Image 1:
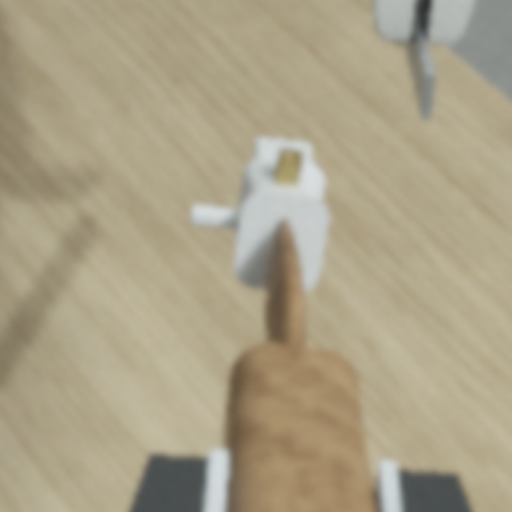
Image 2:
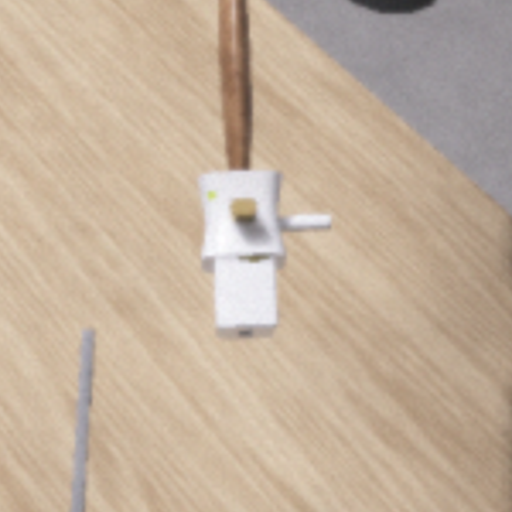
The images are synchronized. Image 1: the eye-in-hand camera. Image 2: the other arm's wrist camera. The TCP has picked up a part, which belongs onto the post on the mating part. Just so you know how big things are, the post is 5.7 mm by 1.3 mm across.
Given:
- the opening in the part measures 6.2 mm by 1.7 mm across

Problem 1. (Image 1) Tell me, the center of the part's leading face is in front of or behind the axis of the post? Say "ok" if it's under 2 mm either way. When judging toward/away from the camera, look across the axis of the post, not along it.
behind
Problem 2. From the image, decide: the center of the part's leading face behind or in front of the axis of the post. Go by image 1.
behind
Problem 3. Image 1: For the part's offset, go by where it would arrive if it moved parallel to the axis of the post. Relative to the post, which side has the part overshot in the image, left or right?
Left
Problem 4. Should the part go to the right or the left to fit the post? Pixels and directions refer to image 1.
It should go to the right.
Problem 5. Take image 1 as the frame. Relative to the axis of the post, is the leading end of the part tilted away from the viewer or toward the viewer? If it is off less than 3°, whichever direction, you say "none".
toward
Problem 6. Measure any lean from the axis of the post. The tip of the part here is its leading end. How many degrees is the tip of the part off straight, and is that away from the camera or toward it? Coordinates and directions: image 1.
6°, toward the camera
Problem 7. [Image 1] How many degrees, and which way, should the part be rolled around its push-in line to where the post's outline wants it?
4° counterclockwise.
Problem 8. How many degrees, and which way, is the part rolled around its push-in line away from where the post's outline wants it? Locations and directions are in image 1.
4° clockwise.
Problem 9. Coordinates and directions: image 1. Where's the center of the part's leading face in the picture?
x=277, y=181
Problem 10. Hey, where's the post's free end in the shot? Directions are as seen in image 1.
x=428, y=97
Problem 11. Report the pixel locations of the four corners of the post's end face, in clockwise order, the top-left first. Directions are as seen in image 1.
x=426, y=74, x=436, y=74, x=430, y=120, x=420, y=120
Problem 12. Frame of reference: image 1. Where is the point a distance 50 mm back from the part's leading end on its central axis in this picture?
x=289, y=391
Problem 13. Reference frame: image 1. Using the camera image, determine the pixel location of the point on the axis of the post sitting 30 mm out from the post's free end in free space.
x=447, y=170
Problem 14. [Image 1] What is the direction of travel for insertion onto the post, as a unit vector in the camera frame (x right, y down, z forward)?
[0.07, -0.46, 0.88]
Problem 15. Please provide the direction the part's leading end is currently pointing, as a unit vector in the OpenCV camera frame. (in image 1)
[0.01, -0.55, 0.84]
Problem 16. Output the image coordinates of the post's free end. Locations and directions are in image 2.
x=89, y=330
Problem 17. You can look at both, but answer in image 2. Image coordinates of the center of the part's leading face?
x=246, y=333
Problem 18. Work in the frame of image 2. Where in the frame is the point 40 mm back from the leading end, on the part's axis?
x=233, y=16
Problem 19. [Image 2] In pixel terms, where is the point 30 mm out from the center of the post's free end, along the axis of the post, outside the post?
x=105, y=57
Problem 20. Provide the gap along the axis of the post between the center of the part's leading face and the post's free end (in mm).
0.8 mm
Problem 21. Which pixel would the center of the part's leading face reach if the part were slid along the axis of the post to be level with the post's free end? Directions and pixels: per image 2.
x=246, y=340
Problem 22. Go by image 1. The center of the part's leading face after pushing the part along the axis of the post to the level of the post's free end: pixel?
x=277, y=179
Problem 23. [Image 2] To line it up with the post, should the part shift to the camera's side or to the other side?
the camera's side
